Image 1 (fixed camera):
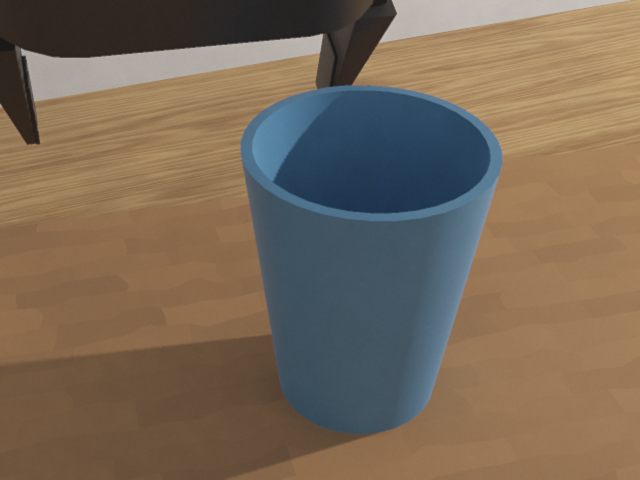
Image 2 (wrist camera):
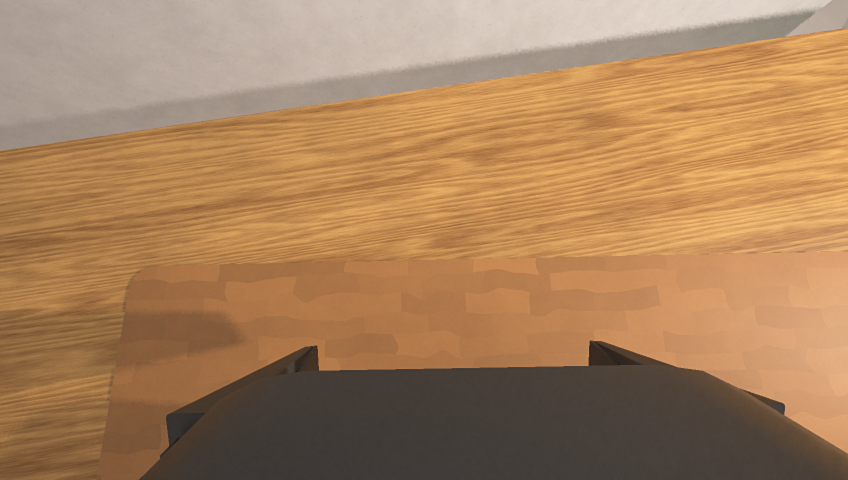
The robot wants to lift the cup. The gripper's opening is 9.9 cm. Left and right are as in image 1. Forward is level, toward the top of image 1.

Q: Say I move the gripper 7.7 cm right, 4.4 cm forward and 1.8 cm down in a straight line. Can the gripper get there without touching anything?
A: Yes.
